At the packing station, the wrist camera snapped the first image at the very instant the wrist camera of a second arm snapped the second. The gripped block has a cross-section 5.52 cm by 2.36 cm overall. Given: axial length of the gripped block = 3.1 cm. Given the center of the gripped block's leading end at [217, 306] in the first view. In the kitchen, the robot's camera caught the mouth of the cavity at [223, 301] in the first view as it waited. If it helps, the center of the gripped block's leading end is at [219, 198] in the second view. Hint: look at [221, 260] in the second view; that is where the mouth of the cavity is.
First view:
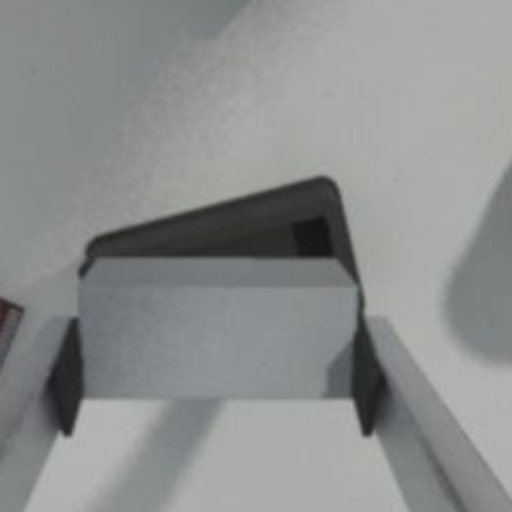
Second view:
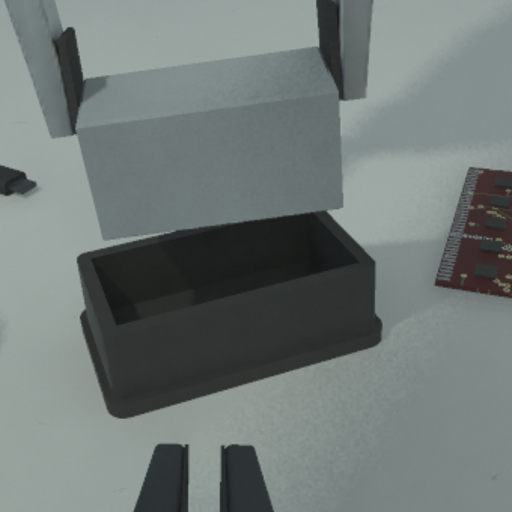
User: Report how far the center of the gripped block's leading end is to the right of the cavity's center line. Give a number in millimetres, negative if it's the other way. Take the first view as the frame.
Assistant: -1.4
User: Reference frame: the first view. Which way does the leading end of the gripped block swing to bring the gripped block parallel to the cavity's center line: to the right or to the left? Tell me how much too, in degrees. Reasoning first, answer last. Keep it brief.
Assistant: Leading end at [217, 306]
30 mm back along its center line: [217, 344]
If it were straight, that would be at [210, 356]
The difference has a component of 6.3 px to the right
At about 4.99 px/mm, that's 6.3 / 4.99 = 1.3 mm
Its back end leans asin(1.3 / 30) = 2° that way, so its leading end points to the left
So: right, 2°
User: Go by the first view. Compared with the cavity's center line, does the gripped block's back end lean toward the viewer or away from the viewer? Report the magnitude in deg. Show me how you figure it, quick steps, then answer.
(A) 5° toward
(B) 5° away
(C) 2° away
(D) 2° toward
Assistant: Leading end at [217, 306]
30 mm back along its center line: [217, 344]
If it were straight, that would be at [210, 356]
The difference has a component of 12.5 px toward the viewer
At about 4.61 px/mm, that's 12.5 / 4.61 = 2.7 mm
Its back end leans asin(2.7 / 30) = 5° that way, so its leading end points away from the viewer
So: A
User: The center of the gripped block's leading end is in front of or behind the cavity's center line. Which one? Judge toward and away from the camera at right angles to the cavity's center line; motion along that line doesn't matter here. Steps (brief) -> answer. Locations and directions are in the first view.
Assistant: The first view: leading end at [217, 306], cavity at [223, 301]
The second view: leading end at [219, 198], cavity at [221, 260]
Let g be the gap along the axis, d the offset away from the first view's camera, and s the offset to the right in the first view
s ≈ -1.4 mm
In the first view it looks 1.5 mm out along the axis: 0.33 g + 0.94 d + 0.01 s = 1.5
In the second view it looks 14.9 mm out along the axis: 0.84 g + 0.54 d + 0.06 s = 14.9
Solving: g = 21.7 mm, d = -6.0 mm
So: in front
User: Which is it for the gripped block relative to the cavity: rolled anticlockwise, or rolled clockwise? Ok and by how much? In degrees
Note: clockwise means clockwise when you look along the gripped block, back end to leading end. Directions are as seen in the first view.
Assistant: clockwise, 16°
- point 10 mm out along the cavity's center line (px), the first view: [221, 313]
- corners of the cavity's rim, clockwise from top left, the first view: [92, 275], [326, 214], [353, 326], [128, 380]
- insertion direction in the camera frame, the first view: [0.04, -0.34, 0.94]
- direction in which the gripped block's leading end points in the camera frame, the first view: [-0.01, -0.26, 0.97]
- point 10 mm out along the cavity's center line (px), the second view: [219, 227]
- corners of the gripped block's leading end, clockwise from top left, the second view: [111, 188], [322, 159], [339, 208], [107, 240]
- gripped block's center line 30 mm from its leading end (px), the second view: [203, 85]
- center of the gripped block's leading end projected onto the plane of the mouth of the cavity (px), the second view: [225, 273]
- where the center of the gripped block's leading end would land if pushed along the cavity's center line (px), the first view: [220, 279]
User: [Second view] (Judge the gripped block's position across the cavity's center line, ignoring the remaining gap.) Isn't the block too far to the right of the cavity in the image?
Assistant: Yes
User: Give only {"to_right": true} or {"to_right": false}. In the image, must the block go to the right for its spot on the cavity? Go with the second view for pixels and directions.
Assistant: {"to_right": false}
